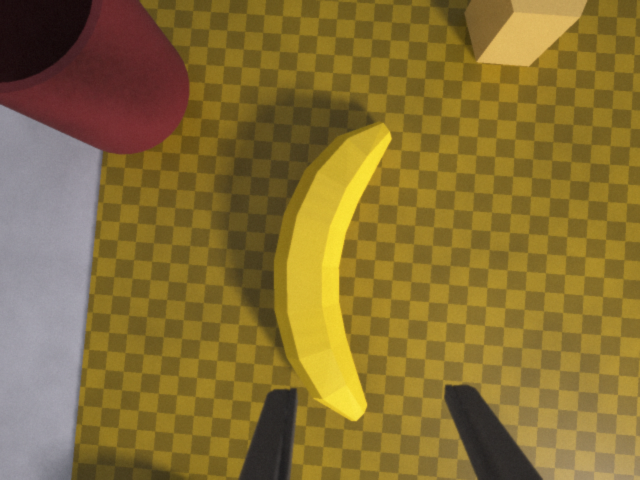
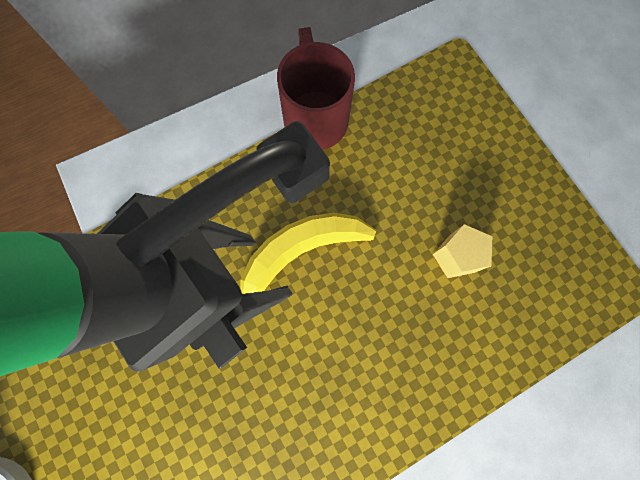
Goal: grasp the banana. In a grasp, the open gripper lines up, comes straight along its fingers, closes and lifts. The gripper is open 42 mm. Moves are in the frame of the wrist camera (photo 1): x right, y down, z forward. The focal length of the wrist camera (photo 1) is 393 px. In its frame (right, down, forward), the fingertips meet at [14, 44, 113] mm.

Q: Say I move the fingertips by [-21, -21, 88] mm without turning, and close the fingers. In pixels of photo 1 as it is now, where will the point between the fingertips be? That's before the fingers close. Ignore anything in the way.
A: [307, 284]

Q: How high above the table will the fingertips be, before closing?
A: 8 mm

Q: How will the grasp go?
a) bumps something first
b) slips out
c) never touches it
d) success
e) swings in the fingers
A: d
